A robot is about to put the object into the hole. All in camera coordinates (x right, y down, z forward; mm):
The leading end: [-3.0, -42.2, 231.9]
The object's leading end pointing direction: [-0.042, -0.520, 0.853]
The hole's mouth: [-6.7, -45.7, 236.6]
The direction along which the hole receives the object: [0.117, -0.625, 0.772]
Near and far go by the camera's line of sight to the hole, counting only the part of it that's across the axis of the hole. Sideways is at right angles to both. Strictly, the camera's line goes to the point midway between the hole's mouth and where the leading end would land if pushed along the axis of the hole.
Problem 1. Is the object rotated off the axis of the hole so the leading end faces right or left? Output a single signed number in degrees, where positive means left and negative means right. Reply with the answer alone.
+6.8
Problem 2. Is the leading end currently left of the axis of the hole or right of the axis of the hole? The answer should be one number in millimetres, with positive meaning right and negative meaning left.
+4.2
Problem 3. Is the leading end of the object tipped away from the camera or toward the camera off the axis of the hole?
Away
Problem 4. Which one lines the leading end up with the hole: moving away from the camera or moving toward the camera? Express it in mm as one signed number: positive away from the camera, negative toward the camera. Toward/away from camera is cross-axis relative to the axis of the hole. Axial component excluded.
+1.3
